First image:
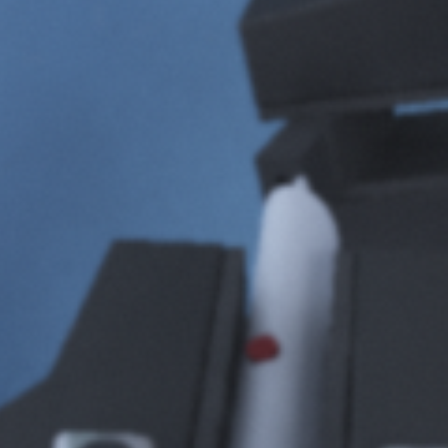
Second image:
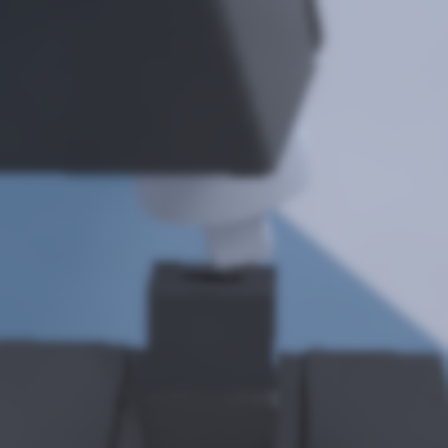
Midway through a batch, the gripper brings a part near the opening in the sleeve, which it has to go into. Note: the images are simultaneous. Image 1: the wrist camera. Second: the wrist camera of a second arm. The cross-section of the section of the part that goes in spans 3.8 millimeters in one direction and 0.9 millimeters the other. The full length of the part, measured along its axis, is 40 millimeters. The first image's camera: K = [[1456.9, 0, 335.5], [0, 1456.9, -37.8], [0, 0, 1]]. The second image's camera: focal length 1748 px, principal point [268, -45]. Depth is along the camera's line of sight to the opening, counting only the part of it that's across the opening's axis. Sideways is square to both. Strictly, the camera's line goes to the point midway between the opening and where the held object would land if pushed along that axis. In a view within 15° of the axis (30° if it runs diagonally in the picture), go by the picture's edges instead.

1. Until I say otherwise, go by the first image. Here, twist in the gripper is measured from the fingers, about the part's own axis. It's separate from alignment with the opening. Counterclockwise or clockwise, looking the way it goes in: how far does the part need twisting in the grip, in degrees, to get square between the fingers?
clockwise, 17 degrees
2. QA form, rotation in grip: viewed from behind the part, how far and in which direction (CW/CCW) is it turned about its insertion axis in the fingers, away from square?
17° CCW
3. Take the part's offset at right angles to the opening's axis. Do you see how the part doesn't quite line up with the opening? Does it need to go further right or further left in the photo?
It needs to go further left.
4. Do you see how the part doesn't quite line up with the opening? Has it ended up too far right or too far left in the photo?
It's ended up too far right.
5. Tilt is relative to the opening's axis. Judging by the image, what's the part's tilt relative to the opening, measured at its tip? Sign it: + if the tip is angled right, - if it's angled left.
-20°
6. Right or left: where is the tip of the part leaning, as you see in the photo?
left
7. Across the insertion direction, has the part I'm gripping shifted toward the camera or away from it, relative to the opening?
It has shifted toward the camera.
